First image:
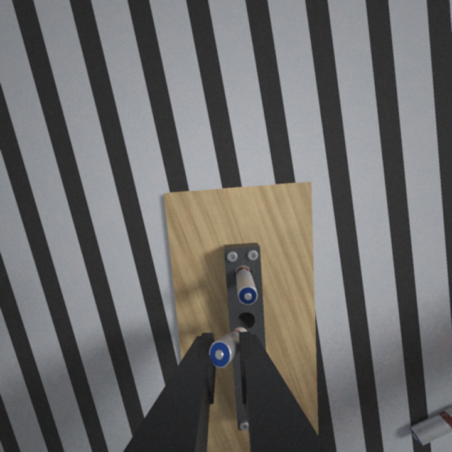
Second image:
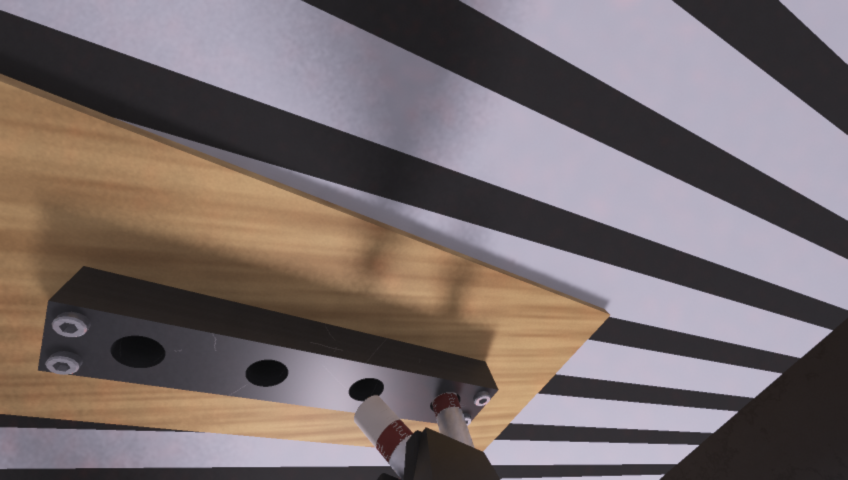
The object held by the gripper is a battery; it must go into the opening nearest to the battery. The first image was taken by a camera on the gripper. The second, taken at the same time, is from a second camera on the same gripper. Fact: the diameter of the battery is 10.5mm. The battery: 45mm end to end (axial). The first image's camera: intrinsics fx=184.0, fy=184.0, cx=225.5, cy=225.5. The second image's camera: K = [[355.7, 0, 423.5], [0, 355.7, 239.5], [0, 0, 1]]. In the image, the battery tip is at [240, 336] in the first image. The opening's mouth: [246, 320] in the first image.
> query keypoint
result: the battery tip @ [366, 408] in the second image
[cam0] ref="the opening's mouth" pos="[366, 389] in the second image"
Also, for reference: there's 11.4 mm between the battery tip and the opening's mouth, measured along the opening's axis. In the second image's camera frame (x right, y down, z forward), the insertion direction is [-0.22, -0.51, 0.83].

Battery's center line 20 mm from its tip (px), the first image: [233, 342]
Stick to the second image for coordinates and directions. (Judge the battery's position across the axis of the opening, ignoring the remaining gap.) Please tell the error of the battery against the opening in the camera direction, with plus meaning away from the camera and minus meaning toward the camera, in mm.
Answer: -5.9 mm
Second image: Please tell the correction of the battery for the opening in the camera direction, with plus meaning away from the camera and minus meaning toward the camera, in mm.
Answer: +5.9 mm
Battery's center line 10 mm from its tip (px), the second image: [386, 430]
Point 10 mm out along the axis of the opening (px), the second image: [369, 415]
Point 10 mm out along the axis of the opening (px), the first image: [247, 329]
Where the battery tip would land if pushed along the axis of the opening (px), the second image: [364, 379]
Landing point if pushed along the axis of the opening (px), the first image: [239, 325]
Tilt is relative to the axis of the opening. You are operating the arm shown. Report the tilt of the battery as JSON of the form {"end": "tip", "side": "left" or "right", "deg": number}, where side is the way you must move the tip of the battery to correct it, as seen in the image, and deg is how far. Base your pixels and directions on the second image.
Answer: {"end": "tip", "side": "right", "deg": 31}
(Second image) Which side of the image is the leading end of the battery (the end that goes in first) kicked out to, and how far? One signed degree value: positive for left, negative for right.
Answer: 31°
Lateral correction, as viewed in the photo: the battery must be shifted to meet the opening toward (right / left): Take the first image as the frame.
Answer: Right
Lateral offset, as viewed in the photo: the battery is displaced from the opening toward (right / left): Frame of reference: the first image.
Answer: Left
